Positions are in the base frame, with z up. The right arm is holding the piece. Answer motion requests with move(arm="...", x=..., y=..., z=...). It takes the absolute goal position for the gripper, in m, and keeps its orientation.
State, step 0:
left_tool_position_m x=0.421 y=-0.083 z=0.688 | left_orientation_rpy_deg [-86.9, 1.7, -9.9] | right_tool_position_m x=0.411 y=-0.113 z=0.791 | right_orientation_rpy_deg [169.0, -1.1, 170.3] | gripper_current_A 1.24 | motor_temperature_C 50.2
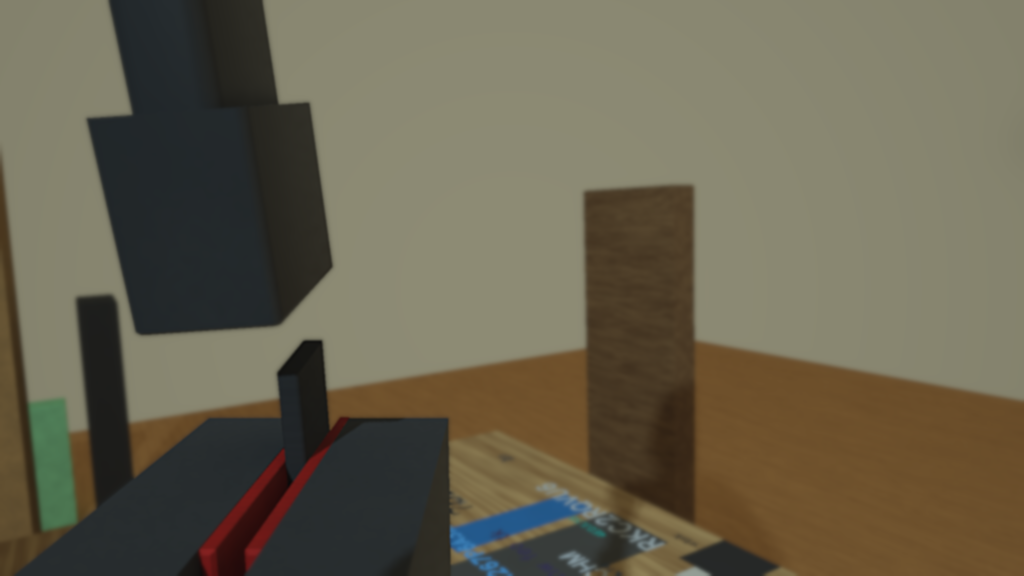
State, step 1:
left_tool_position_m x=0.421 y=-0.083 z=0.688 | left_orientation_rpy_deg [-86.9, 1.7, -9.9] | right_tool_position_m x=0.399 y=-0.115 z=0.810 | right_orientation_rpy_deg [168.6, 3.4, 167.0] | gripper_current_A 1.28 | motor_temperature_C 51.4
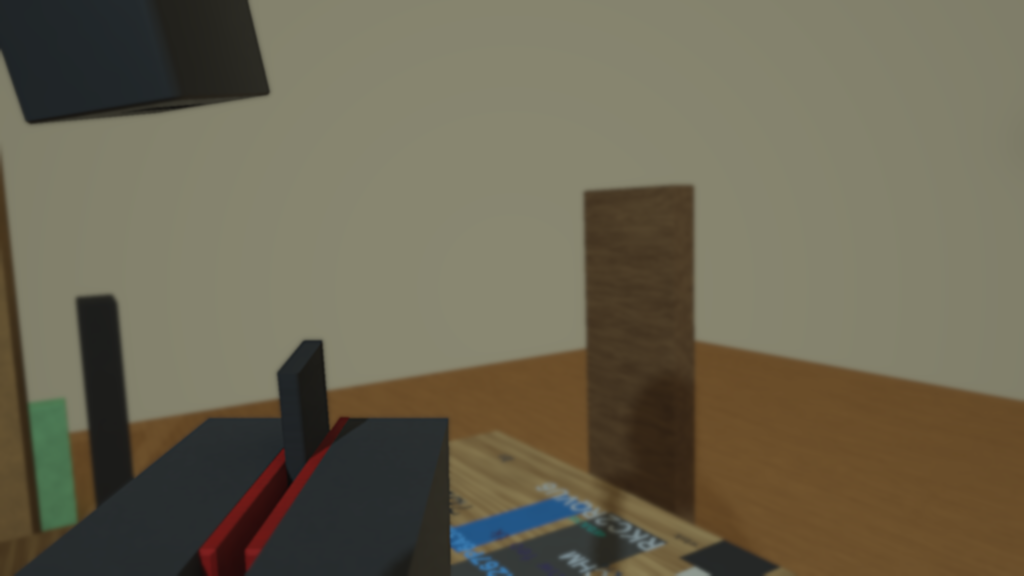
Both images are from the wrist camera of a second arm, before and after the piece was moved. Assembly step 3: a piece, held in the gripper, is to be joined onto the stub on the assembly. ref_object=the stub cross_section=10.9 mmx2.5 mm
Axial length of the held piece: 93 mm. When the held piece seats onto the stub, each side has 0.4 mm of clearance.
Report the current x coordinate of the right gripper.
0.399 m

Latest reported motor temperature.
51.4 C

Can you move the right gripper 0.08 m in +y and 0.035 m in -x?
move(arm="right", x=0.364, y=-0.035, z=0.810)

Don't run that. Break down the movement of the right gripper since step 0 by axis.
x=-0.012 y=-0.002 z=0.019
